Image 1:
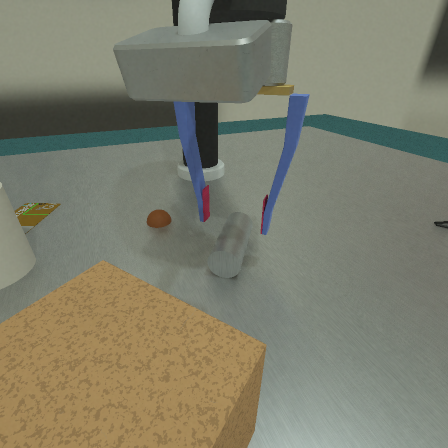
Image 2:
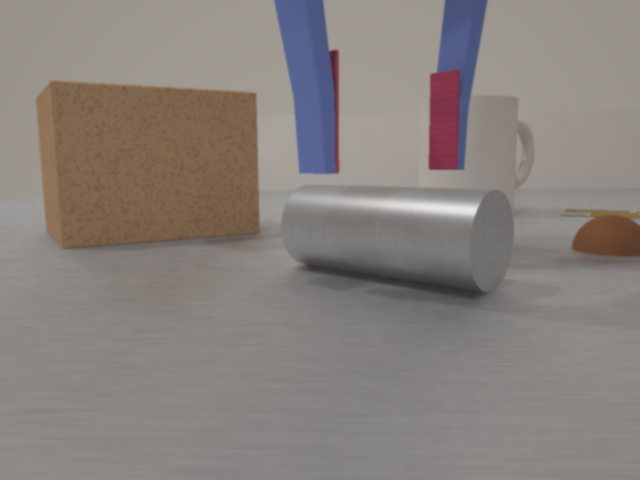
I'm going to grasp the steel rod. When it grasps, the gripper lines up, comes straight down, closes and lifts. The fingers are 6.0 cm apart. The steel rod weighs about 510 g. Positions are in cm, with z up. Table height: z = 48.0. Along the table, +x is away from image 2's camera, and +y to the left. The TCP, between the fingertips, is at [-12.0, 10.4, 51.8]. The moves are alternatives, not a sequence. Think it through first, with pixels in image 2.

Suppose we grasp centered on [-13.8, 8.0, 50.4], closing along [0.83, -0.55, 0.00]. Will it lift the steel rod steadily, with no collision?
Open fingertips: [434, 223] and [496, 207]
Their height above the table: 2.4 cm
Way in: clear.
The fingers overlap it by 0.8 cm from their tips.
They meet a corner or a slope.
That's too steep for friction to hold.
Answer: No

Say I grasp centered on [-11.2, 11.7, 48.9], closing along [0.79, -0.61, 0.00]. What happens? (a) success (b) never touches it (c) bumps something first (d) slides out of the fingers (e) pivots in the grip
Open fingertips: [300, 260] and [391, 240]
Their height above the table: 0.9 cm
Way in: clear.
The fingers overlap it by 2.4 cm from their tips.
Width at the pads: 3.2 cm
Once gripped, the pads press on it head-on.
Weight: about 510 g
Center of mass: [389, 231], 1.5 cm horizontally from the middle of where it's gripped
The pads can hold that.
Answer: a

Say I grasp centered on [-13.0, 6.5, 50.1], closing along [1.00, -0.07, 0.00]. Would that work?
Open fingertips: [533, 230] and [487, 211]
Their height above the table: 2.1 cm
Way in: clear.
The fingers overlap it by 1.1 cm from their tips.
They meet a corner or a slope.
That's too steep for friction to hold.
Answer: No.

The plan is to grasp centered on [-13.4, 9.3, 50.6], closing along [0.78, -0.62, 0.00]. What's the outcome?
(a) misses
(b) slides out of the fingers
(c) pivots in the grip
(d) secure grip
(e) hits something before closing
Open fingertips: [378, 215] and [465, 202]
Their height above the table: 2.6 cm
Way in: clear.
The fingers overlap it by 0.7 cm from their tips.
They meet a corner or a slope.
That's too steep for friction to hold.
Answer: b

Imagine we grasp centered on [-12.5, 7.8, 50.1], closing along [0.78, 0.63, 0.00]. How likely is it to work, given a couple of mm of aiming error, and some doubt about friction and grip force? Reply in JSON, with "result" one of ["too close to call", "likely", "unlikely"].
Open fingertips: [402, 214] and [546, 227]
Their height above the table: 2.1 cm
Way in: a finger hits the steel rod at [391, 199].
Answer: {"result": "unlikely"}
